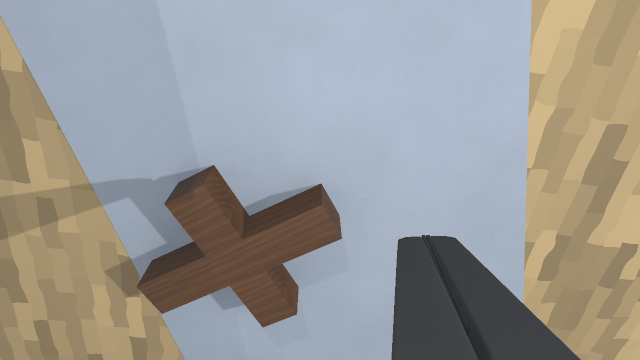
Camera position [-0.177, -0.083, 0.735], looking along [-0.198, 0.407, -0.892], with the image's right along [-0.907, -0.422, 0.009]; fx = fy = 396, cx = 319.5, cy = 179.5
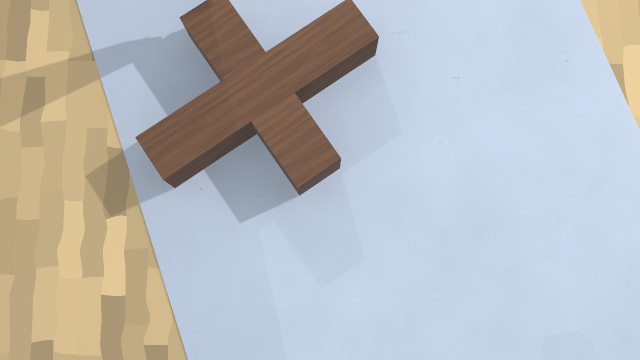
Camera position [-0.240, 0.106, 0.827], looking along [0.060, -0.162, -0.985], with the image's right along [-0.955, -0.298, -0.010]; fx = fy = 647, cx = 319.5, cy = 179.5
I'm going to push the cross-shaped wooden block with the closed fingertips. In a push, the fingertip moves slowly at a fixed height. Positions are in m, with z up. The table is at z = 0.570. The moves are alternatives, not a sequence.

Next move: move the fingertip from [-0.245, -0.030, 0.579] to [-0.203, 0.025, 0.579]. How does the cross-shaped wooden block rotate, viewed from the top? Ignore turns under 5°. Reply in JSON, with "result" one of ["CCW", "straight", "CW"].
{"result": "straight"}

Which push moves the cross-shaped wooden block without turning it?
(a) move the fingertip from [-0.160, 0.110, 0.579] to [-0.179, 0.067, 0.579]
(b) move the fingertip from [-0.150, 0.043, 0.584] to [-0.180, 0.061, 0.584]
(a)

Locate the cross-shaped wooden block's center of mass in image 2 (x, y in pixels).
[261, 94]

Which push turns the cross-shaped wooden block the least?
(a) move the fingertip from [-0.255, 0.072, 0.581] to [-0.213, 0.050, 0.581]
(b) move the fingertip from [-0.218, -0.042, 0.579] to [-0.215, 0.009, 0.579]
(a)

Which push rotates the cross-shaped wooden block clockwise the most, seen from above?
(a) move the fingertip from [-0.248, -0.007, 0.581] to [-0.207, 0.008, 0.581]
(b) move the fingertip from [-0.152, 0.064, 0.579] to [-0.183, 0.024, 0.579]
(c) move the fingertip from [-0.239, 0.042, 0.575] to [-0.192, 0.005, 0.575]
(b)
